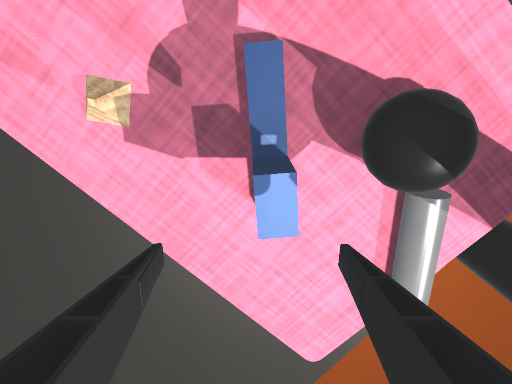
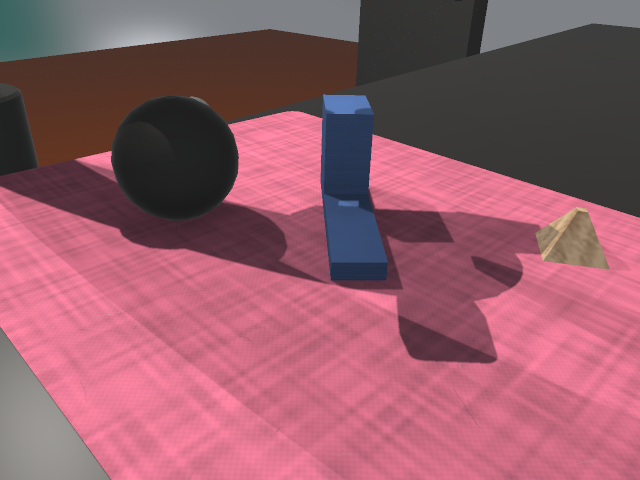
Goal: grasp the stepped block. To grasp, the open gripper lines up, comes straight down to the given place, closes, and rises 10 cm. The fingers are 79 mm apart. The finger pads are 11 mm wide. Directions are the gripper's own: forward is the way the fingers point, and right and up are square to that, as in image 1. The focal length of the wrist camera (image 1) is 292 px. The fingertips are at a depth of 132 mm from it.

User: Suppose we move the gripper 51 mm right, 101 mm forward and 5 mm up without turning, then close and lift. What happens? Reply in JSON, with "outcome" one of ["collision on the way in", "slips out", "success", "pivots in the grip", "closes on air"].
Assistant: {"outcome": "collision on the way in"}

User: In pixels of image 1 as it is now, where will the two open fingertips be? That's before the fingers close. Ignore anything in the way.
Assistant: [266, 180] and [368, 181]

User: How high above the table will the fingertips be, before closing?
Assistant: 19 mm

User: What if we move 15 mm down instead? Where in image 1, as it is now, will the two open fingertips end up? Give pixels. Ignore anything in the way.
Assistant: [166, 283] and [335, 283]

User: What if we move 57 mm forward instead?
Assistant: [189, 207] and [313, 208]

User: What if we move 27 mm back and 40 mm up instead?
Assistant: [127, 187] and [375, 189]

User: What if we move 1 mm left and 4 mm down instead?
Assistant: [162, 262] and [336, 263]
